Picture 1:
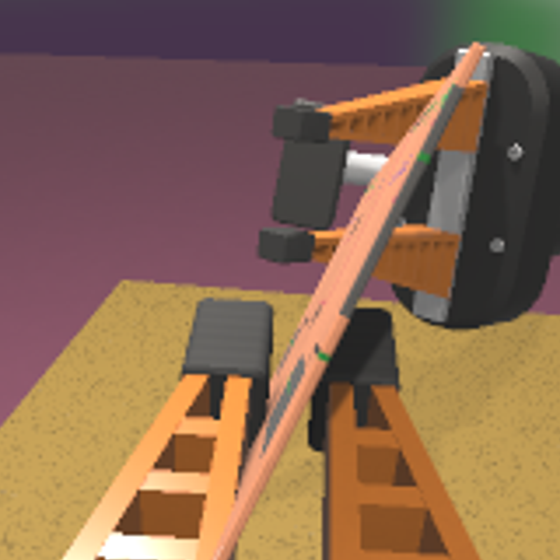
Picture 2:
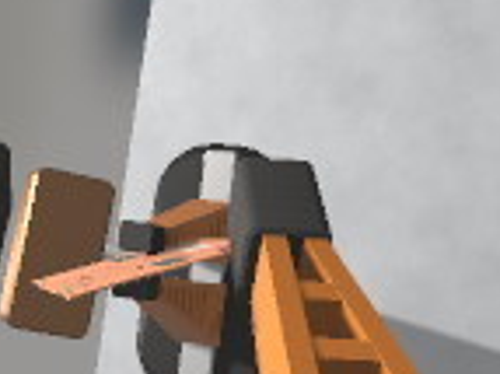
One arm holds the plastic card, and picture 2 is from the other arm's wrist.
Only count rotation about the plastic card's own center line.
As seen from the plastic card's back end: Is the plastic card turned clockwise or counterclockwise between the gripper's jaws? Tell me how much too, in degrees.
22.9 degrees clockwise

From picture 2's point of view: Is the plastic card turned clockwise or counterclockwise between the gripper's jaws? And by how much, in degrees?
22.9 degrees counterclockwise

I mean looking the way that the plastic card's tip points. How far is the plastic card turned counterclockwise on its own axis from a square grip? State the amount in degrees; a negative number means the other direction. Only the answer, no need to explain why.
-22.9

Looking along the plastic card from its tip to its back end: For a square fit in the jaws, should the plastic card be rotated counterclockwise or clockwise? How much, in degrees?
22.9 degrees clockwise
